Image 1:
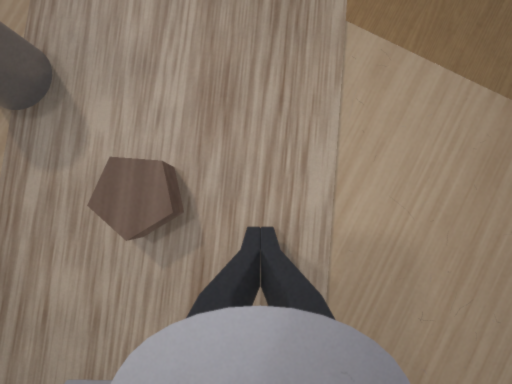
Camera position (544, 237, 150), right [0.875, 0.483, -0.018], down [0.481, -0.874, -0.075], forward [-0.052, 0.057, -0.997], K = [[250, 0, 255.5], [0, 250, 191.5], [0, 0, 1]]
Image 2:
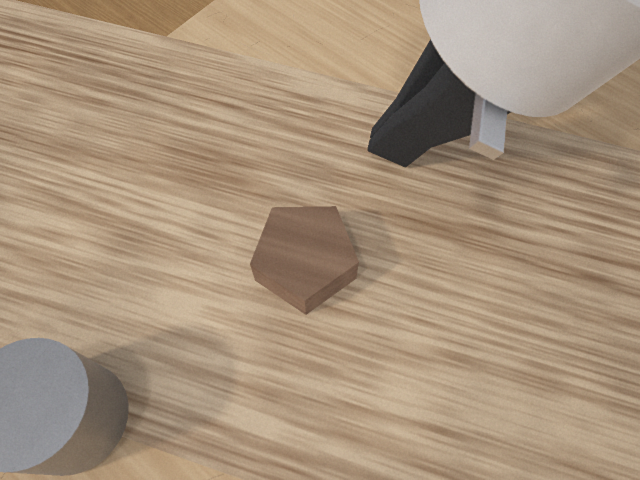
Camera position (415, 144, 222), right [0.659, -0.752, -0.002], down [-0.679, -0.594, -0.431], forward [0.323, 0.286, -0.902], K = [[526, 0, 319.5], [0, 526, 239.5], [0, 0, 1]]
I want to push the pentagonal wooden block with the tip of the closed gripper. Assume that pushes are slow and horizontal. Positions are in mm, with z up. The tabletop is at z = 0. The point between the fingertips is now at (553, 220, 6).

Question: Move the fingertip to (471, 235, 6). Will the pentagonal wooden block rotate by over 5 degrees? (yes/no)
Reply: yes

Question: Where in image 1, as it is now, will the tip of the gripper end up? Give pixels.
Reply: (149, 153)

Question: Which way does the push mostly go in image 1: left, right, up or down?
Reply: left

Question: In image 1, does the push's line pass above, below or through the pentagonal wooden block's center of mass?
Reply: Above it

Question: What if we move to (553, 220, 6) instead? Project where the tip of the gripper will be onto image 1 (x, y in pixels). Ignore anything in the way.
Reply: (260, 244)
